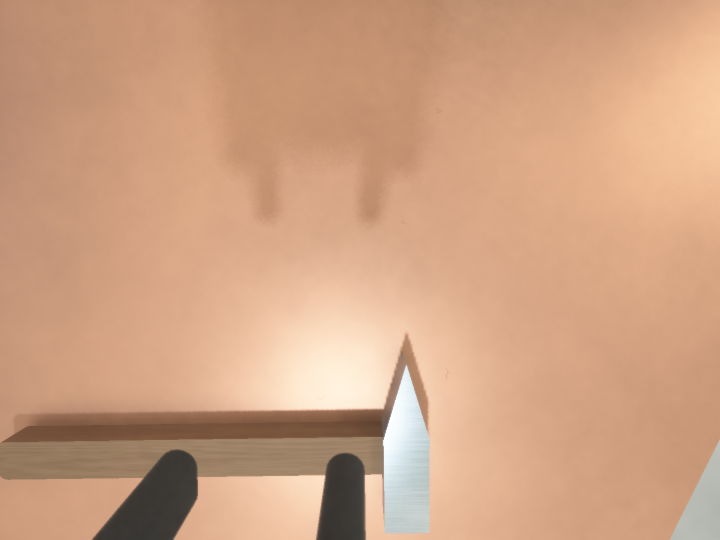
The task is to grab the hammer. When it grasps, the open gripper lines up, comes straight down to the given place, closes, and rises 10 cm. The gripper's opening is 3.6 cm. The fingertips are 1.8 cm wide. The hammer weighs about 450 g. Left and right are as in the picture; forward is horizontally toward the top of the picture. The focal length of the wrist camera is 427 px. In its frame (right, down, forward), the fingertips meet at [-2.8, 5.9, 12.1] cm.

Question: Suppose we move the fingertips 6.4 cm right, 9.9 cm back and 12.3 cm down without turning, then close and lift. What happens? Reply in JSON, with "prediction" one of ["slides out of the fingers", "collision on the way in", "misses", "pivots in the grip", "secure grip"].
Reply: {"prediction": "collision on the way in"}

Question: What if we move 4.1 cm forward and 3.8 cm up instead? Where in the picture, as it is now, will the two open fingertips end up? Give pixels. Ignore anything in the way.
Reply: [112, 392] and [306, 396]
